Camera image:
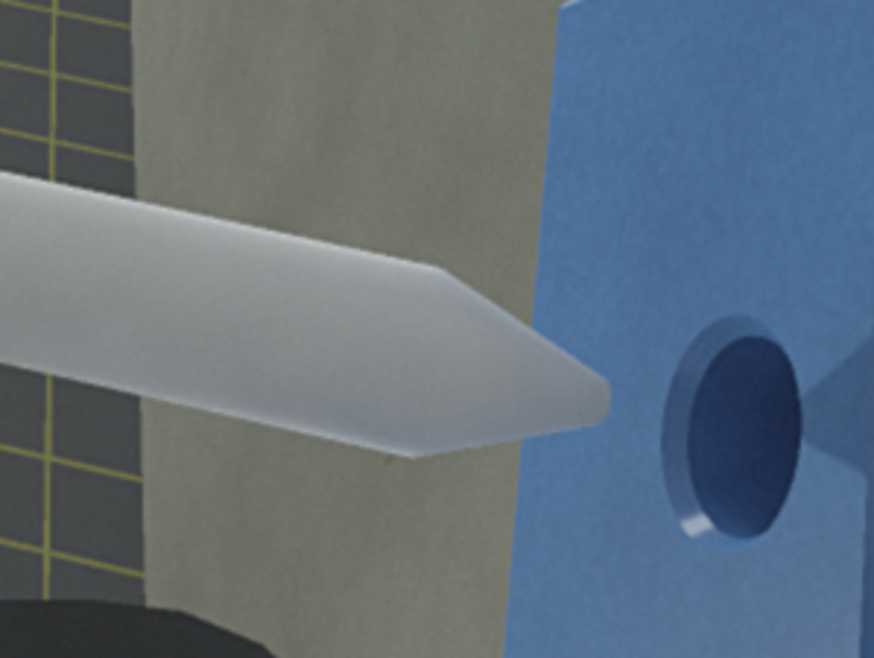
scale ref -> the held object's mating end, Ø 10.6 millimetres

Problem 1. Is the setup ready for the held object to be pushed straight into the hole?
Yes. It's lined up and straight, so slide it straight in.
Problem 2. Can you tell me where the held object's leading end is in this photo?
(597, 401)
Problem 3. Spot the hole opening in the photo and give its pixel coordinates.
(727, 432)
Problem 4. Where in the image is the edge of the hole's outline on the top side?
(740, 331)
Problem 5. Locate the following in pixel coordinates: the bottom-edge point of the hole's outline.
(714, 533)
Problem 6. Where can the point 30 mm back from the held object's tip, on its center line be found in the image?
(53, 278)
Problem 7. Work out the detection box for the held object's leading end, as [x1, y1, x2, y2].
[585, 377, 610, 425]
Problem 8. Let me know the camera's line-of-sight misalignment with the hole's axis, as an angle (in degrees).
61 degrees
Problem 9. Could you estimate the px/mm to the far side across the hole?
10.8
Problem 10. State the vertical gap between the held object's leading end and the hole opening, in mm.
6.9 mm
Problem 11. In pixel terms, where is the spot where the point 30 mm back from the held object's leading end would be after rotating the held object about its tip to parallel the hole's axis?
(53, 279)
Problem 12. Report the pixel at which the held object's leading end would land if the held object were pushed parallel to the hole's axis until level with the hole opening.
(728, 430)
